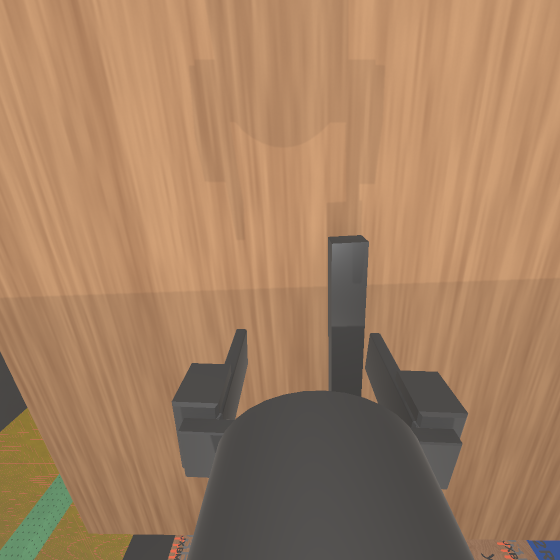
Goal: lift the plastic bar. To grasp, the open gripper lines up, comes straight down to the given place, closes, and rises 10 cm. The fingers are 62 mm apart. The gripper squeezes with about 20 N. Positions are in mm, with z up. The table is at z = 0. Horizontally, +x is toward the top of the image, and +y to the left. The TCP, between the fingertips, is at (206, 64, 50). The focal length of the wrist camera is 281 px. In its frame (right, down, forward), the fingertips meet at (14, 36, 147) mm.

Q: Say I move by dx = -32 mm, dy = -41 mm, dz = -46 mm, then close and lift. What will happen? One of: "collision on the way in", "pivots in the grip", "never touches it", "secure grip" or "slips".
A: secure grip

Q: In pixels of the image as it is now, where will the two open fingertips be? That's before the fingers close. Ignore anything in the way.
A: (315, 348) and (403, 351)

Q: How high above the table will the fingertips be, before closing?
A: 4 mm

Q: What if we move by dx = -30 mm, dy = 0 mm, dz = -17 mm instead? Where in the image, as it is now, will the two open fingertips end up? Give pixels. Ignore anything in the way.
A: (253, 371) and (354, 375)

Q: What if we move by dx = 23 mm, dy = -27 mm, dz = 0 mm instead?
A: (300, 307) and (428, 311)
